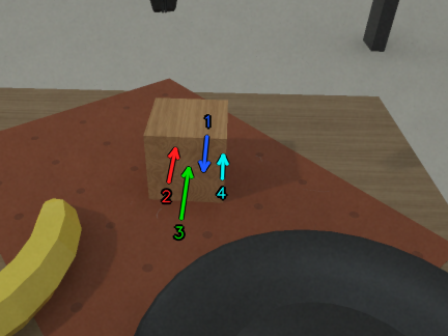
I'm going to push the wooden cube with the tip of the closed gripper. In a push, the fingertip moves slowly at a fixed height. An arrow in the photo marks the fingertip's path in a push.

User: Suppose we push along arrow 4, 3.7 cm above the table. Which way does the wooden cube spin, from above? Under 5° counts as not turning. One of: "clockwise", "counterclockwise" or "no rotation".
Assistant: counterclockwise
